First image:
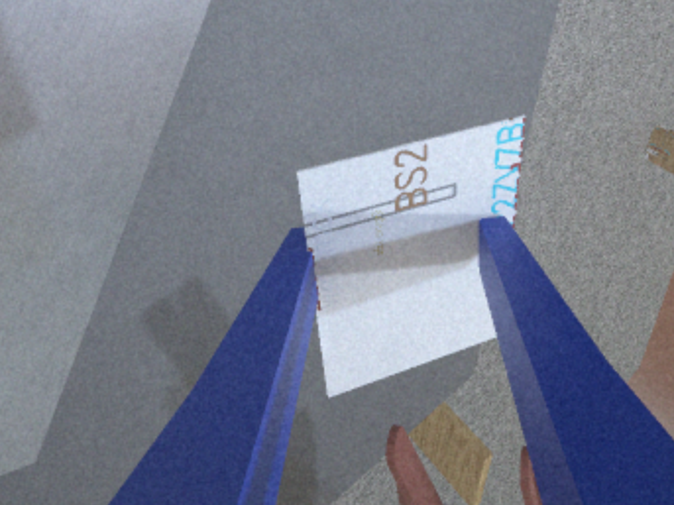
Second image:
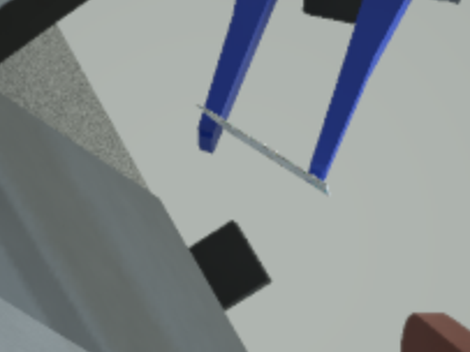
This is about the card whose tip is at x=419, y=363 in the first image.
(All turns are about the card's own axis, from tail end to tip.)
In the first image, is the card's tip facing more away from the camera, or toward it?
away
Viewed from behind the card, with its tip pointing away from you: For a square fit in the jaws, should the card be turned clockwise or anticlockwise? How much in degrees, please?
15.8° clockwise
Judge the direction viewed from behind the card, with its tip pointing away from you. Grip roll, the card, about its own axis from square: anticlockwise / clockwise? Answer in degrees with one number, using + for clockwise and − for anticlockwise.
-15.8
